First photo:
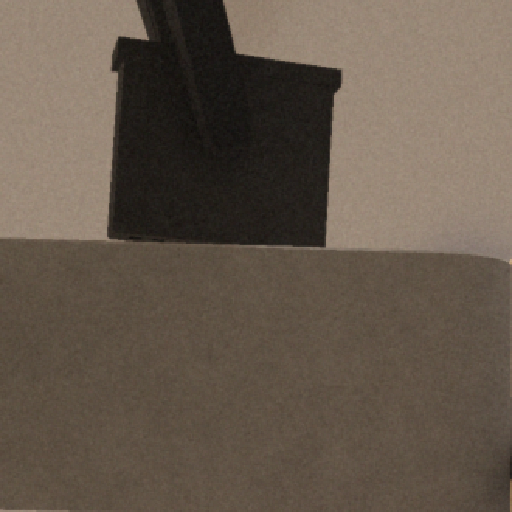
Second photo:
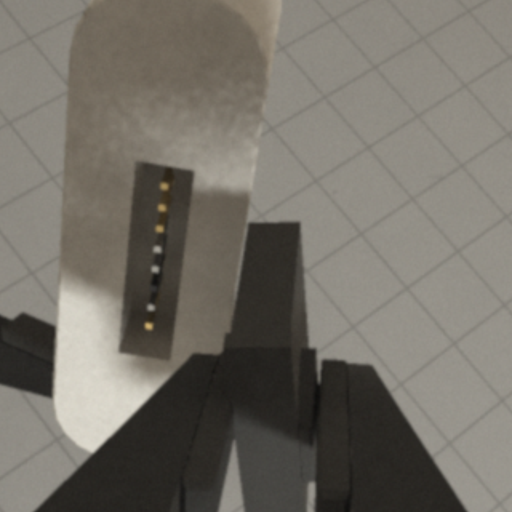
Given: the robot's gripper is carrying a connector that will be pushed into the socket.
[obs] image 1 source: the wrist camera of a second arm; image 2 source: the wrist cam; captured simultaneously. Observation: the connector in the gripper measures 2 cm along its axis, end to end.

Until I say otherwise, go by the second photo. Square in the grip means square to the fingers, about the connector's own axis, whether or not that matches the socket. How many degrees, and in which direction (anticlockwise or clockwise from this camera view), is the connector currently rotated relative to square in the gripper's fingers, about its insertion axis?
6°, anticlockwise
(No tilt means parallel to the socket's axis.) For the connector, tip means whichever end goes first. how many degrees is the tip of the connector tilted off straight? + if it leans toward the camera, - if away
+2°
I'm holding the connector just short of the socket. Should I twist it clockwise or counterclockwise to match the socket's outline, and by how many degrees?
Clockwise, 13 degrees.
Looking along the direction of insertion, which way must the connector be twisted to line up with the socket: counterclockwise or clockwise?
clockwise
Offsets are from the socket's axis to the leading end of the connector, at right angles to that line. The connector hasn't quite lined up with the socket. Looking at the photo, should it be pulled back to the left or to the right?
It should be pulled back to the left.
